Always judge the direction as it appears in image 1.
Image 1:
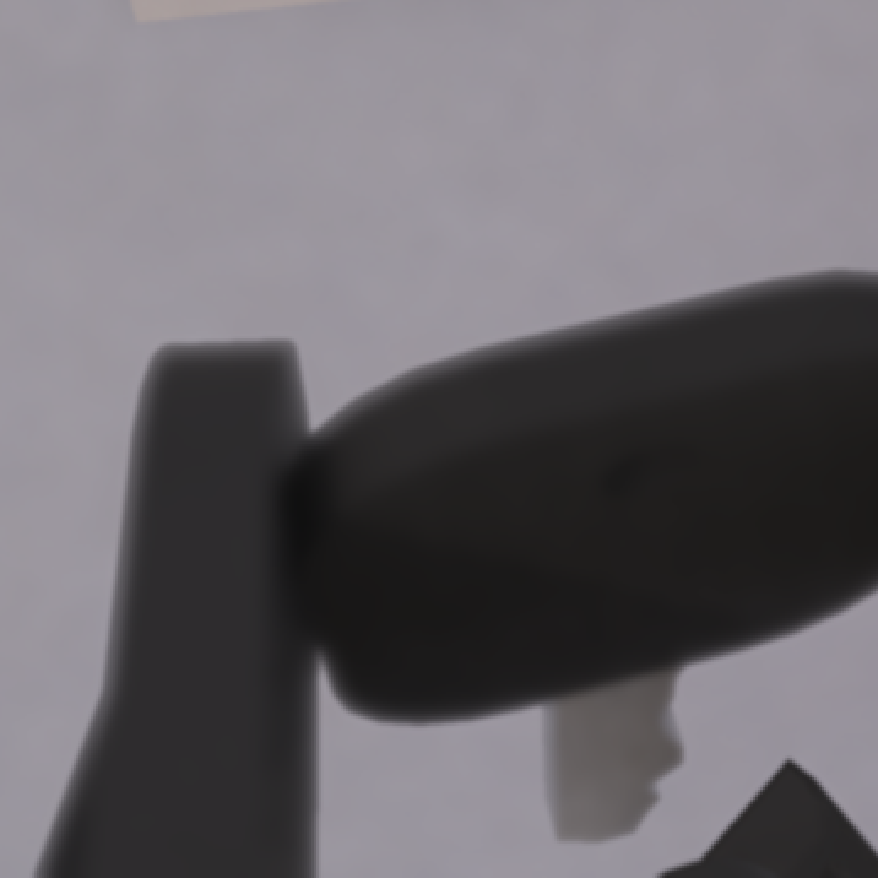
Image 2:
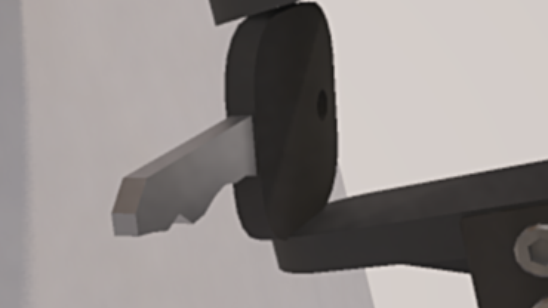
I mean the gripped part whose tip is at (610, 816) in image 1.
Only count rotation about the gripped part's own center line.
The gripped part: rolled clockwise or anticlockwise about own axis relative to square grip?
Anticlockwise

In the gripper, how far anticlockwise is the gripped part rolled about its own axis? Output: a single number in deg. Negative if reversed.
11.4
